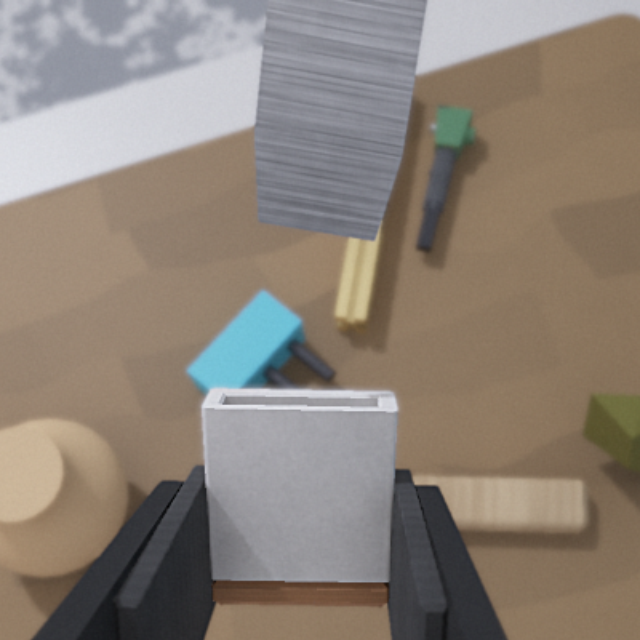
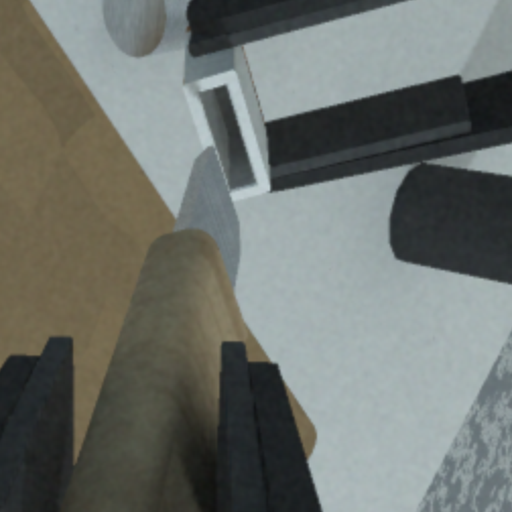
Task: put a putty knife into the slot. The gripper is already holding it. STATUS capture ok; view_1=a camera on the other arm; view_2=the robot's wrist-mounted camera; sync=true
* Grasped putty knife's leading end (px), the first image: (317, 232)
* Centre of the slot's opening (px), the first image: (301, 399)
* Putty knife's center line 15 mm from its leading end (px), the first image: (339, 63)
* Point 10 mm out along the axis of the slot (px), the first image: (300, 305)
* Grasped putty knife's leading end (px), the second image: (223, 185)
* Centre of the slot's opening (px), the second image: (228, 139)
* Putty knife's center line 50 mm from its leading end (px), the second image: (181, 366)
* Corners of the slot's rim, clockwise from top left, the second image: (197, 93), (226, 85), (256, 183), (229, 191)
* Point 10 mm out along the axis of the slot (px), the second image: (228, 170)
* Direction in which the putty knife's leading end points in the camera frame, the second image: [0.10, -0.57, 0.82]
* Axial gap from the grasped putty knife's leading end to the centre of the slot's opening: 17 mm
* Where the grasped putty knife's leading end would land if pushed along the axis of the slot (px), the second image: (222, 130)
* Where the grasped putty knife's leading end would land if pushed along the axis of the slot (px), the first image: (316, 398)
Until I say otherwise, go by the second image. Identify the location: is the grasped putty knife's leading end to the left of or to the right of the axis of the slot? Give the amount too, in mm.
Left, 1 mm
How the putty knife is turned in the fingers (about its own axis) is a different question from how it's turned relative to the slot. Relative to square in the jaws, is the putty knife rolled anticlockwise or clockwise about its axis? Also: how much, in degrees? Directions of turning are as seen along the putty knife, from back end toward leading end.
Anticlockwise, 20.2°
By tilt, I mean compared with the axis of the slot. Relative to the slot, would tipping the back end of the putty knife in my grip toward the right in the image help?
Yes
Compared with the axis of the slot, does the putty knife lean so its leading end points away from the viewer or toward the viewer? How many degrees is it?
Away, 6.6°
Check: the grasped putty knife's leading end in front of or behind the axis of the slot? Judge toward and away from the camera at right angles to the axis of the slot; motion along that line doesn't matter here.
In front
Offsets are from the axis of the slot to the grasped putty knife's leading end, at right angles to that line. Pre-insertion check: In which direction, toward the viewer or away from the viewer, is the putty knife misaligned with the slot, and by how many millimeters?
Toward the viewer, 1 mm
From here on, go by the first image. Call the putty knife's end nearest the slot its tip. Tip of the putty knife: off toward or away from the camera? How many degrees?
Toward, 3.0°
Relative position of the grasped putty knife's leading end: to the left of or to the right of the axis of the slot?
Right
